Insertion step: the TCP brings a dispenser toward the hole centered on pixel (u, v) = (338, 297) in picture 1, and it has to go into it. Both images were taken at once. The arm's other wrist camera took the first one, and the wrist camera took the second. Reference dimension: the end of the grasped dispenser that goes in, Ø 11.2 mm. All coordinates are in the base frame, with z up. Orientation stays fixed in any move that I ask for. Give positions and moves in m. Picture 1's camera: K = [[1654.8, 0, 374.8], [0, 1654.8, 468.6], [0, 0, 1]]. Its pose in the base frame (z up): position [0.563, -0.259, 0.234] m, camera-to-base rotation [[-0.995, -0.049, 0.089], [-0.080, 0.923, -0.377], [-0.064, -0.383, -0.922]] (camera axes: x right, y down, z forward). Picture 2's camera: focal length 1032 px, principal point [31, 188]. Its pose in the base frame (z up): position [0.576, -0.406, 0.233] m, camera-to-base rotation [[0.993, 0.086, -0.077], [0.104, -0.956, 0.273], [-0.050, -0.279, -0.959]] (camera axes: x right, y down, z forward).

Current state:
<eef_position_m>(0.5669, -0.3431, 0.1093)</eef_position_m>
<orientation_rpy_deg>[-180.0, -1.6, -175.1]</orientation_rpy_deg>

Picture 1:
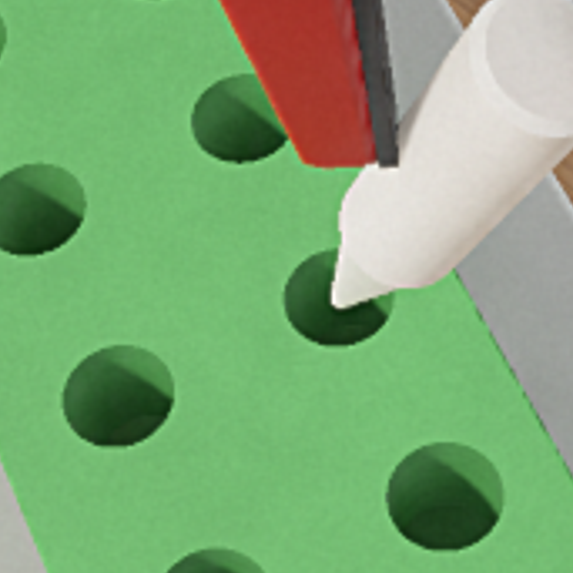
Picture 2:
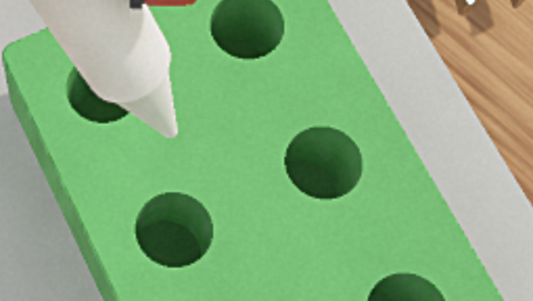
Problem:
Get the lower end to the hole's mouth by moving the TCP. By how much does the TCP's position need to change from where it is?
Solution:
(0.0030, -0.0113, -0.0207)
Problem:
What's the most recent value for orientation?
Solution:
[-180.0, -1.6, -175.1]
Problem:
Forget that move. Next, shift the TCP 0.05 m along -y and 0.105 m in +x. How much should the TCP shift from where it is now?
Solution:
(0.1050, -0.0500, 0.0000)
